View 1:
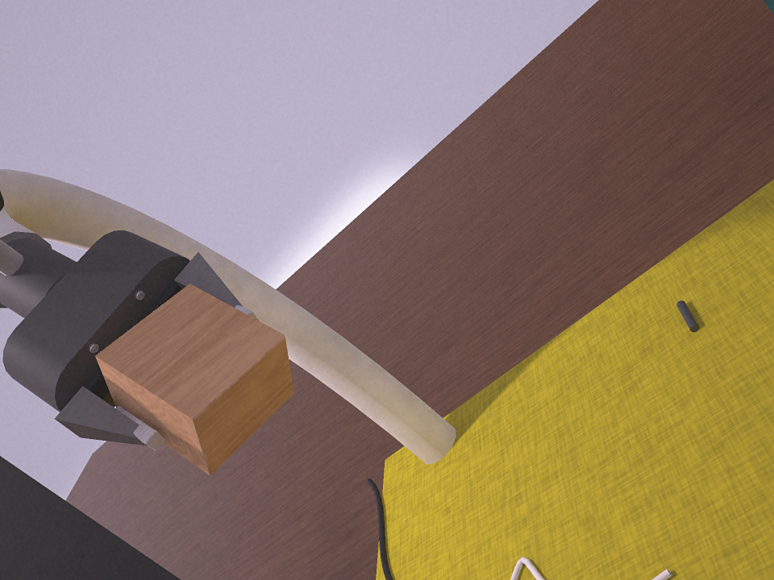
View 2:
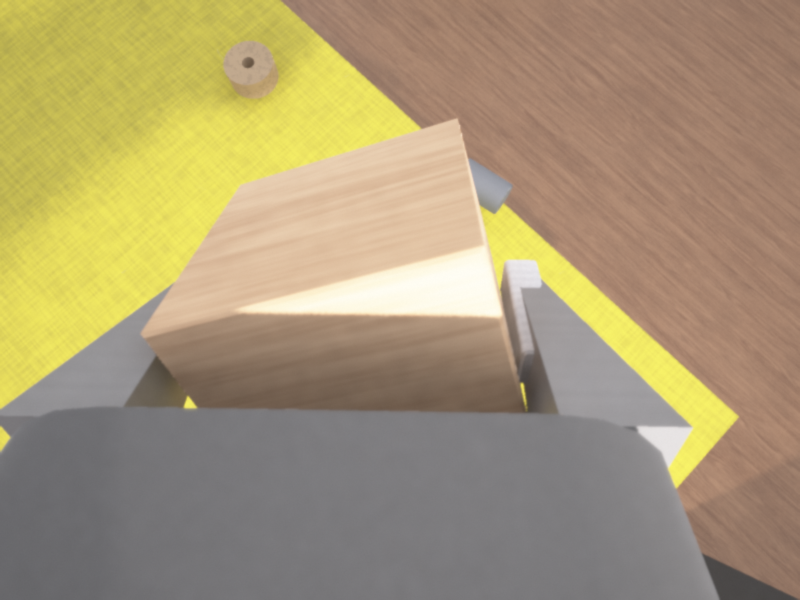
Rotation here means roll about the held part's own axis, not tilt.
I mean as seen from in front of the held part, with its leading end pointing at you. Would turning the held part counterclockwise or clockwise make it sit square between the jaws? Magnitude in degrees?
Counterclockwise, 17.3°

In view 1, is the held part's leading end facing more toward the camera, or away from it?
Toward

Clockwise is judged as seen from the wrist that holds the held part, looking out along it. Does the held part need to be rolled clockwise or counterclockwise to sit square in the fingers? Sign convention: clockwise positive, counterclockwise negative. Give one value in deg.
17.3
